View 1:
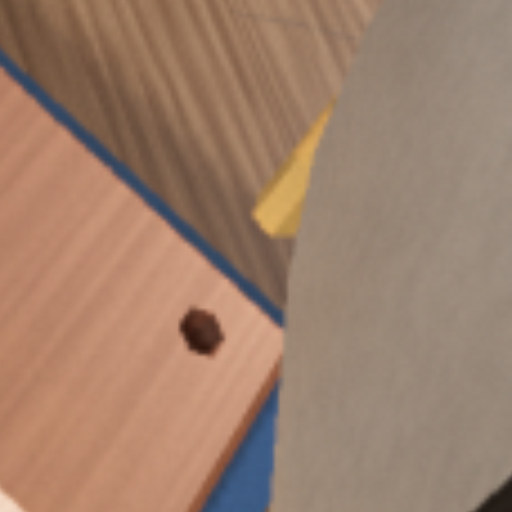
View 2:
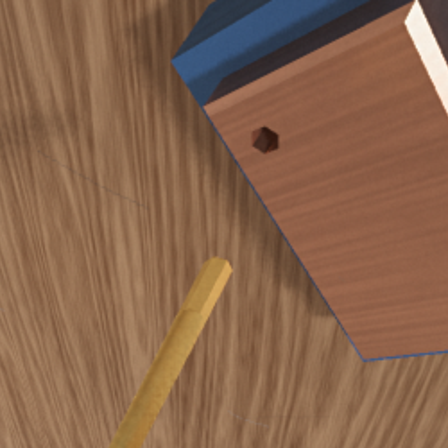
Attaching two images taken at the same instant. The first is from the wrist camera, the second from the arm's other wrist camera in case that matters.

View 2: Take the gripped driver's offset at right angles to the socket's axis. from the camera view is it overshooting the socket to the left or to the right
to the right
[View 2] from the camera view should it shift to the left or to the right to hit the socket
to the left
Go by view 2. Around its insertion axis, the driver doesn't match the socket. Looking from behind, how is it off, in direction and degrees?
Counter-clockwise by 15.8°
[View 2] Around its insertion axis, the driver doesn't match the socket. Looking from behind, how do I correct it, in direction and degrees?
Clockwise by 15.8°
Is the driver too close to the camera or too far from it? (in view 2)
Too close
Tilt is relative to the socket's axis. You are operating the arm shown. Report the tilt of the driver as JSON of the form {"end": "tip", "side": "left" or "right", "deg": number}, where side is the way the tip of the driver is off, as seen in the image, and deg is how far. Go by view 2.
{"end": "tip", "side": "left", "deg": 7.2}
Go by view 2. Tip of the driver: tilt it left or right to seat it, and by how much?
Right by 7.2°
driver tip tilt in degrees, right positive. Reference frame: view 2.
-7.2
